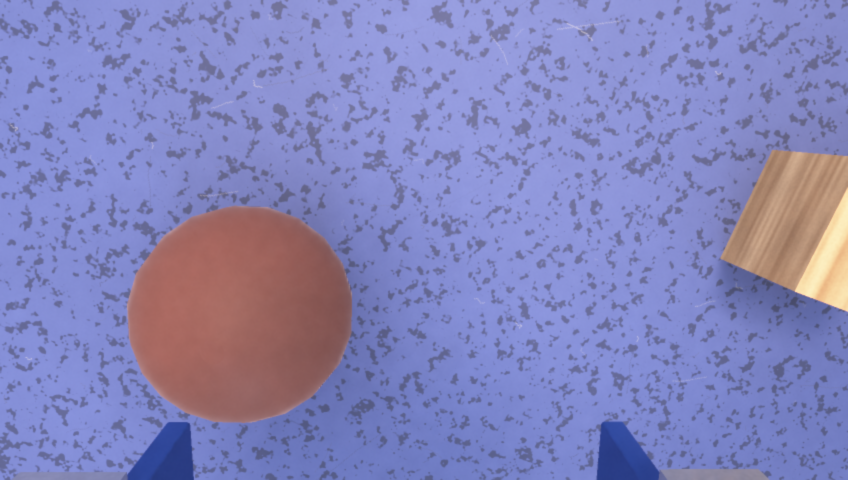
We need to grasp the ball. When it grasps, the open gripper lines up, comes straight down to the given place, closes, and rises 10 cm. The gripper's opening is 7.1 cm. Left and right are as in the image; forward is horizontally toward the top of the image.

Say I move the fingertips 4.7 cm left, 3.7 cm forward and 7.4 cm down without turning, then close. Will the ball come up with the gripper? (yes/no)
no
